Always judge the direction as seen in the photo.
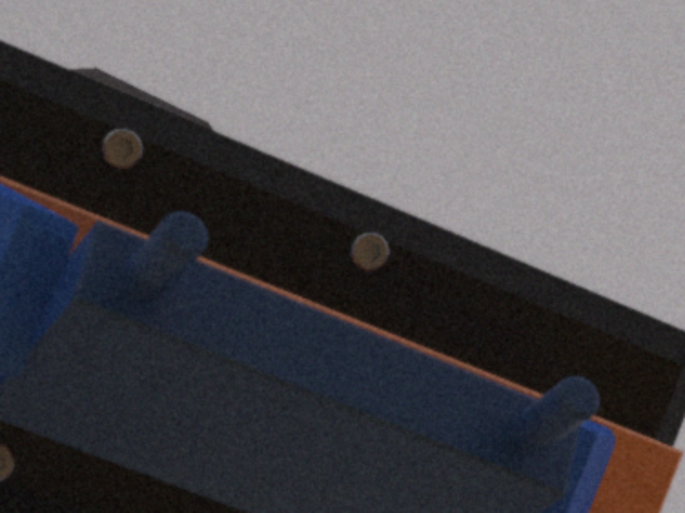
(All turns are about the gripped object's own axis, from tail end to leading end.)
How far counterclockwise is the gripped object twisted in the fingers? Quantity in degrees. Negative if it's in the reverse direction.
-0.4
